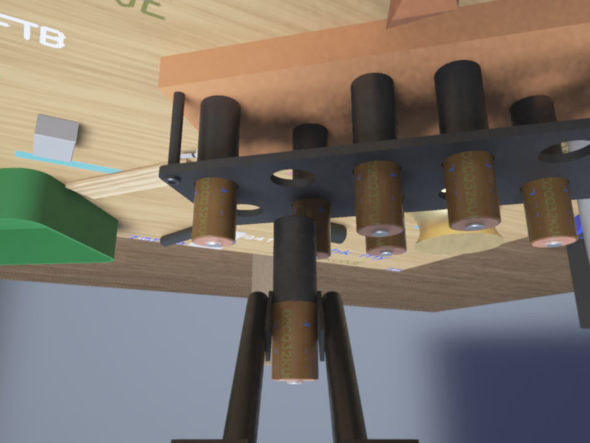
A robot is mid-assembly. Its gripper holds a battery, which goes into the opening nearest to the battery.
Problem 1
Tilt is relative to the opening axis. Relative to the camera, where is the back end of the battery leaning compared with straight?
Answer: Toward the camera
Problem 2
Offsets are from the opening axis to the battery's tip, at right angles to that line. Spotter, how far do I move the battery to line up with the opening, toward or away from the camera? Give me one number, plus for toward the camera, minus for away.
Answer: +12 mm
